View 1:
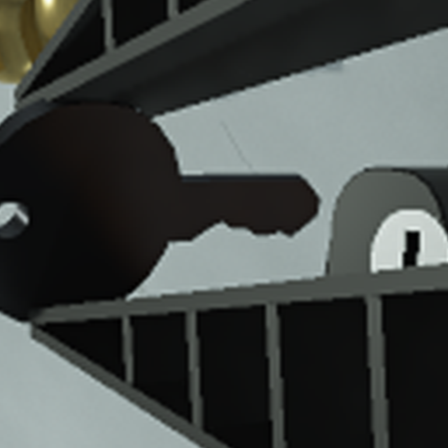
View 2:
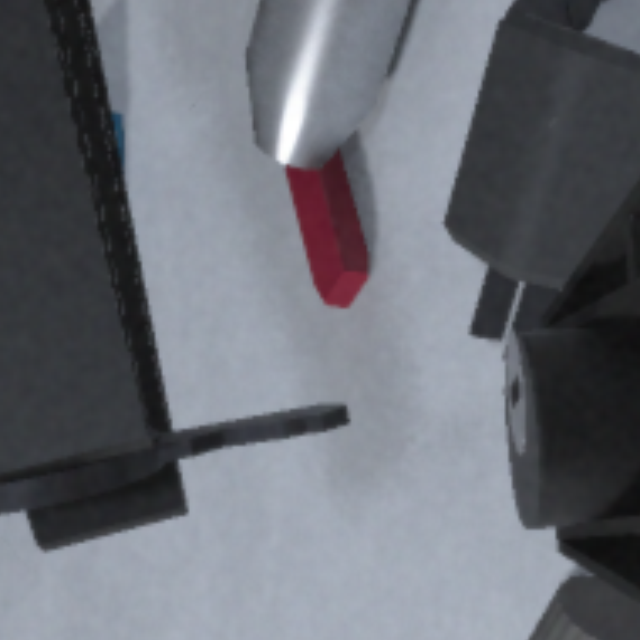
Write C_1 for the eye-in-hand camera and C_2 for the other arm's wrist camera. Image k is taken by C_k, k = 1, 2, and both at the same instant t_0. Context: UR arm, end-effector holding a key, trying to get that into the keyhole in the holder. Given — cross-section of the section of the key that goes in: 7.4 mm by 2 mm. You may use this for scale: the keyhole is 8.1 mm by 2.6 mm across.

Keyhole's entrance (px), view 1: (410, 262)
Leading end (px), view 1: (314, 205)
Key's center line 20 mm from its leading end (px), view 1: (169, 209)
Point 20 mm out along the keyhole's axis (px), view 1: (295, 270)
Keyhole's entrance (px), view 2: (515, 391)
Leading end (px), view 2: (347, 413)
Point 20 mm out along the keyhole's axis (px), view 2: (325, 403)
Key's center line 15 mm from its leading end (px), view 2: (208, 439)
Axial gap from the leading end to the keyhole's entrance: 17.7 mm
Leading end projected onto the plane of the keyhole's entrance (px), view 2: (507, 402)
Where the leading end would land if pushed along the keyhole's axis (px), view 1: (416, 201)

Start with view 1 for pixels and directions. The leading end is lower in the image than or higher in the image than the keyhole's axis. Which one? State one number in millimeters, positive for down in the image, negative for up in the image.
-7.5

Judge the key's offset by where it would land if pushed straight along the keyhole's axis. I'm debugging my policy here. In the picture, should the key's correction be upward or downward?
Downward

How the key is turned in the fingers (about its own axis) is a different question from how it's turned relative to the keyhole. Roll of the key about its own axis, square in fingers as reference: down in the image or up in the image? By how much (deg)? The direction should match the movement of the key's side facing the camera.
29.8° down

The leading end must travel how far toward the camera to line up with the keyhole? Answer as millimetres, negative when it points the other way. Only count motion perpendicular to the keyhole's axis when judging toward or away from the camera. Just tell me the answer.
-1.2

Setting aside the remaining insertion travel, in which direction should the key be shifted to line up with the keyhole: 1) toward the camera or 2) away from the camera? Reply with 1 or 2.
2

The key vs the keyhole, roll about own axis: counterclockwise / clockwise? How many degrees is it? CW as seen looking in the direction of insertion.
19.0° clockwise

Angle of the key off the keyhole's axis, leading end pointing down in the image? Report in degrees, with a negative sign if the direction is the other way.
+0.4

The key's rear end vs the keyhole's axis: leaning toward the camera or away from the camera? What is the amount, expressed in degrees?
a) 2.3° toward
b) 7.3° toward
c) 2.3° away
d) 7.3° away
d

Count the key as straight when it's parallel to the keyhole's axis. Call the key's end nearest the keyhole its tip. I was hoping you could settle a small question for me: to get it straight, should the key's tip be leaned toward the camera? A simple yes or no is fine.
No
